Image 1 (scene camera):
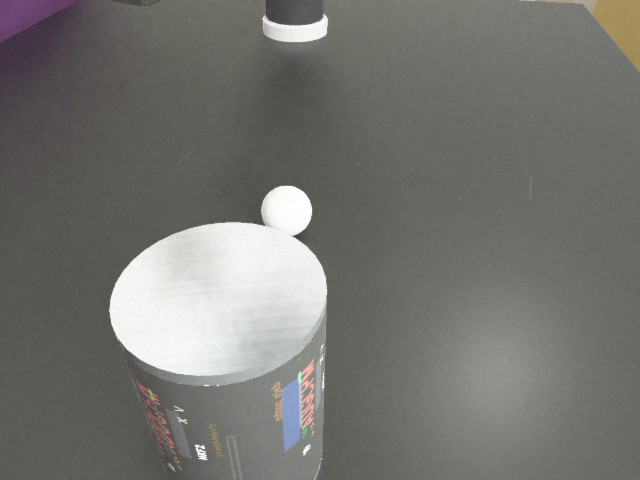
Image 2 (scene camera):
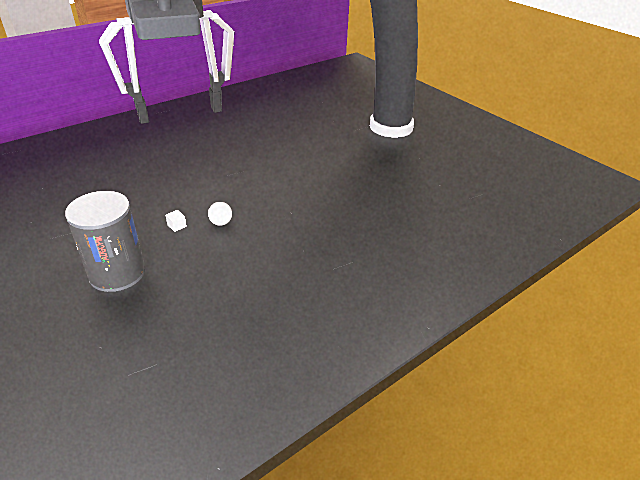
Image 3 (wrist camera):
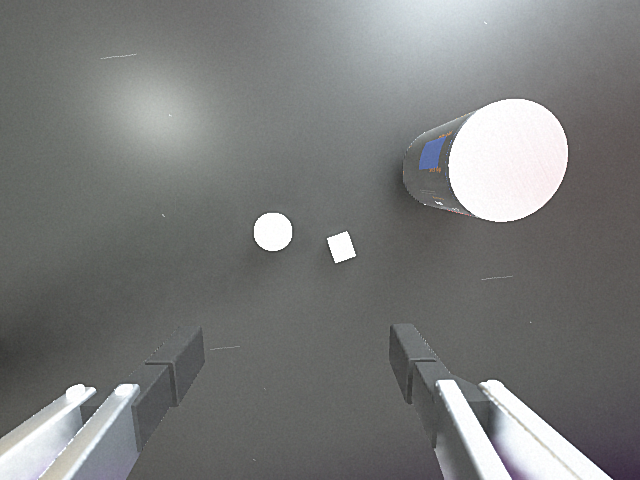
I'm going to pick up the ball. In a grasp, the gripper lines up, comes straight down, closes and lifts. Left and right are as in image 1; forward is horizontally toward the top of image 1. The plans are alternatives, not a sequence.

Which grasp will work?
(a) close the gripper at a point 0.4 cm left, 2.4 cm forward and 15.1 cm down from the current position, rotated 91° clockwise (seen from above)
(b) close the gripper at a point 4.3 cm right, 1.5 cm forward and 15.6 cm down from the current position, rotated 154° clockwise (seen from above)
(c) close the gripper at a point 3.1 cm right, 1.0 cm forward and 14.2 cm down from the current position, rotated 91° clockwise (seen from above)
(b)

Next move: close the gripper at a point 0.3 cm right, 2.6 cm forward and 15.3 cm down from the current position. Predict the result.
The fingers miss it, and close on air.

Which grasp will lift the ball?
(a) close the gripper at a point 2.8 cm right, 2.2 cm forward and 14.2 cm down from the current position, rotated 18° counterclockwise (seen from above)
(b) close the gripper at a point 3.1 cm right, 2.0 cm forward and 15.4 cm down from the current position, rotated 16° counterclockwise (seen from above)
(b)

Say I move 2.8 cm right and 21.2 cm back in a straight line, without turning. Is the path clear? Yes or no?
Yes
